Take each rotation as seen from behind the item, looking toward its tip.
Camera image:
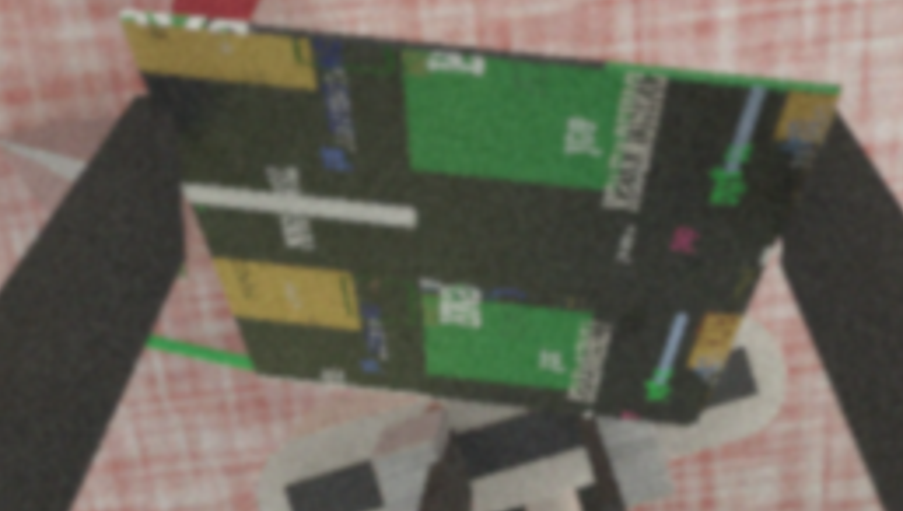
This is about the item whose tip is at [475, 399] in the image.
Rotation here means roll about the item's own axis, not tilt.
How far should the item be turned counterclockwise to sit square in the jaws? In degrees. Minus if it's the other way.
5.9
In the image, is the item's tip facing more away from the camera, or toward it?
Away
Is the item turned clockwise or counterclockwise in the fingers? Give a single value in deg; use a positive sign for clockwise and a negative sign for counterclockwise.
5.9
